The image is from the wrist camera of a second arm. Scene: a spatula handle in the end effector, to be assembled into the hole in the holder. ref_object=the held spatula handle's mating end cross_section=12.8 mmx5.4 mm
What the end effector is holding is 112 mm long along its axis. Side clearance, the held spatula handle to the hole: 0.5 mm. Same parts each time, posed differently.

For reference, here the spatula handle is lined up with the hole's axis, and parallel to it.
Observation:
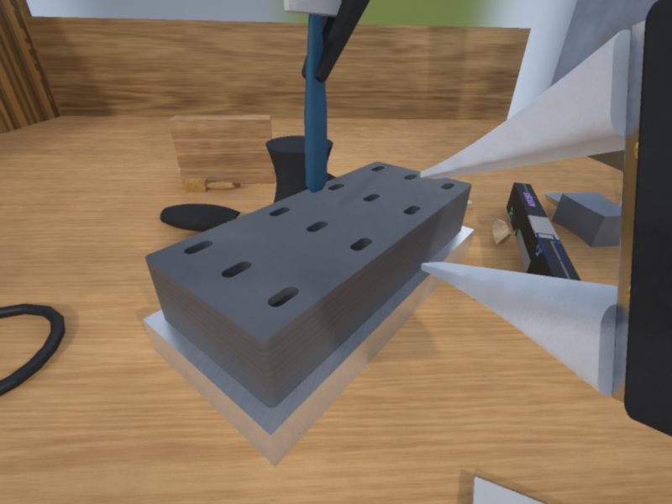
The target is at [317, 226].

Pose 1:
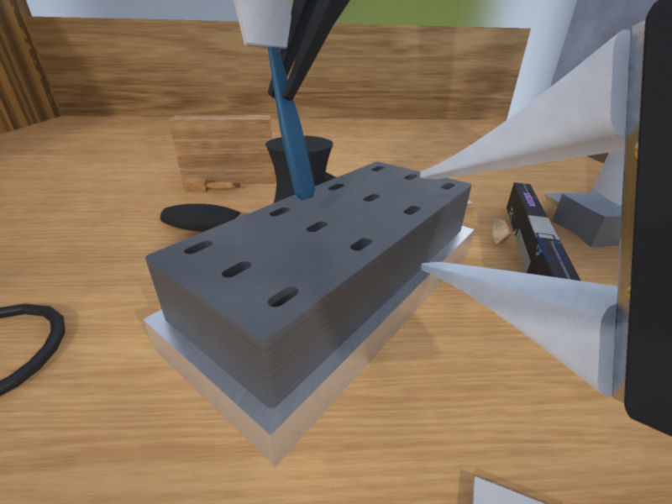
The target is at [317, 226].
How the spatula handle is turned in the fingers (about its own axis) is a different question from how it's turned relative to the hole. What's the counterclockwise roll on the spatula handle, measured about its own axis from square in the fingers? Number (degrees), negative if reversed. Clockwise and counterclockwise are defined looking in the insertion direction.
-4
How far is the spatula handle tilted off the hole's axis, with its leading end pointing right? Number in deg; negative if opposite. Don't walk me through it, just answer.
11
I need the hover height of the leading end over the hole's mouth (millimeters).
13.4

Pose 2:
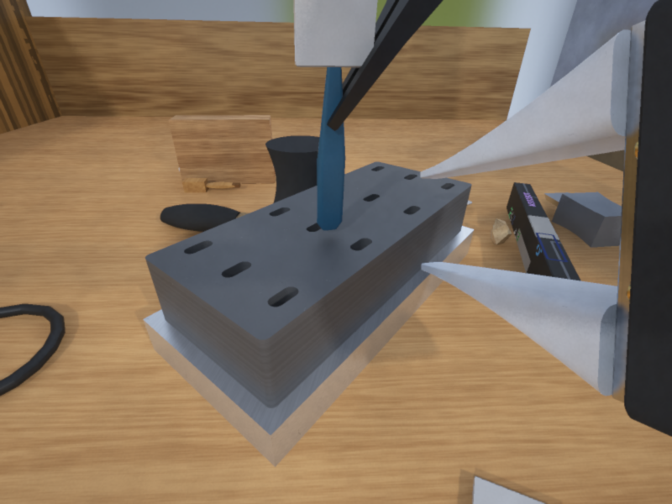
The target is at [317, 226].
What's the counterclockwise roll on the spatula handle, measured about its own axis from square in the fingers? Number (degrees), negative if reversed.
0
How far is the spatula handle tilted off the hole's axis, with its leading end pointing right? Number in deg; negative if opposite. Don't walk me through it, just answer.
-1
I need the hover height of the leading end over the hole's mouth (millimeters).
3.3

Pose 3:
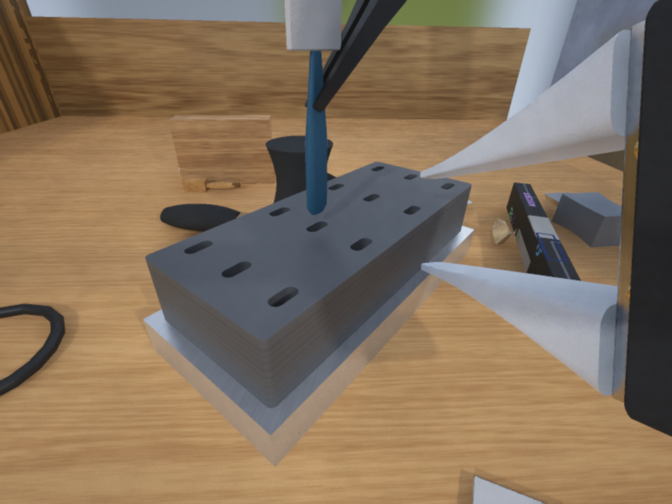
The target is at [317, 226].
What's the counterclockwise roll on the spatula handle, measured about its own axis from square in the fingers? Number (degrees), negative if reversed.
27
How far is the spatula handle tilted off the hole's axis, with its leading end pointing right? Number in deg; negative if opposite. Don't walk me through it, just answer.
0
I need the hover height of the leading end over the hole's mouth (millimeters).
8.2

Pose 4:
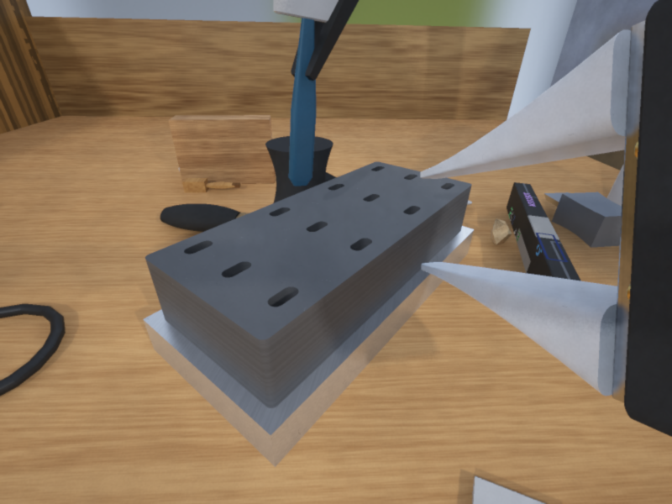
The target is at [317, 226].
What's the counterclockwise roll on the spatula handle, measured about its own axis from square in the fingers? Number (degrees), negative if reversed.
-21
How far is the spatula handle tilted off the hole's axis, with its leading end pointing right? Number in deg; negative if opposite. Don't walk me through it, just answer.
-5
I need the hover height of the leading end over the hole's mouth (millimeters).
19.9

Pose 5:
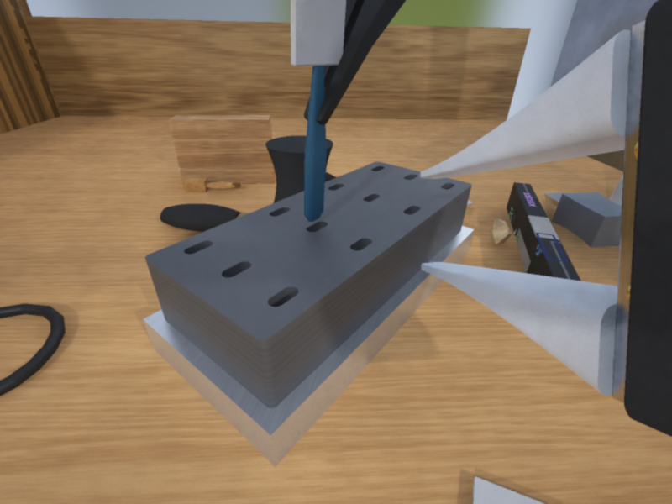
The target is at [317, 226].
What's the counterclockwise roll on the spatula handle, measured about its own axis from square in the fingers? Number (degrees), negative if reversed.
0
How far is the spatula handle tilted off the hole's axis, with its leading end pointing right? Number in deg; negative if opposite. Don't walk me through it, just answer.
-2
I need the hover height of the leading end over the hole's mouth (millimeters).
3.0

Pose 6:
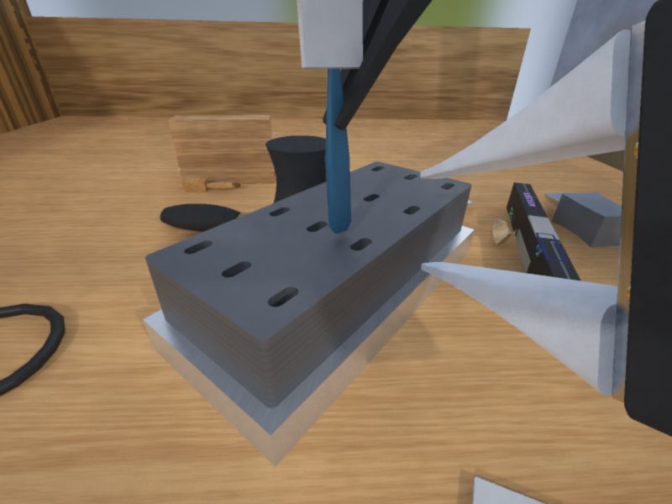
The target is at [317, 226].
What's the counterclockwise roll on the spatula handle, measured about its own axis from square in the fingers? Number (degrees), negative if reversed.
-5
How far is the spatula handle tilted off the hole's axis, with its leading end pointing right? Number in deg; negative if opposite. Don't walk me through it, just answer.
3
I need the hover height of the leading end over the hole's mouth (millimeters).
2.5

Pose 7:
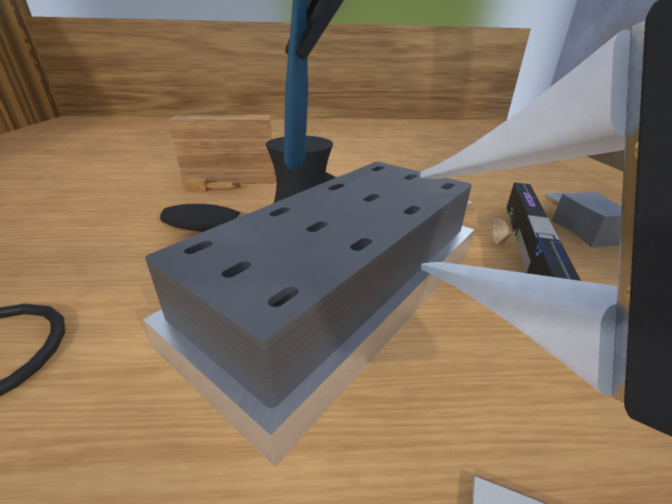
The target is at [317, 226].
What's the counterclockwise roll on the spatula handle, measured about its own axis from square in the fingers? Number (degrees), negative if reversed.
14
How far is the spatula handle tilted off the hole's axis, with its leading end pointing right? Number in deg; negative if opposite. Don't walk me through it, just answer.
-4
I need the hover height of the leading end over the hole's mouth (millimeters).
28.7
